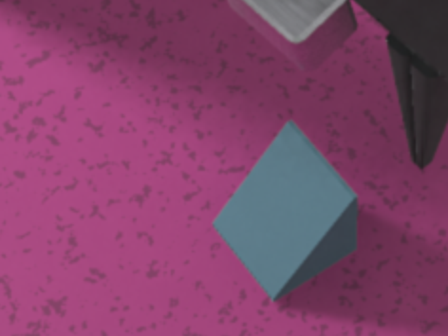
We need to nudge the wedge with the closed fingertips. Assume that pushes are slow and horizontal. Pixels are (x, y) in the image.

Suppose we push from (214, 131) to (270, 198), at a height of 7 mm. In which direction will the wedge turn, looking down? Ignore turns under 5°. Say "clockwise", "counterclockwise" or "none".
none
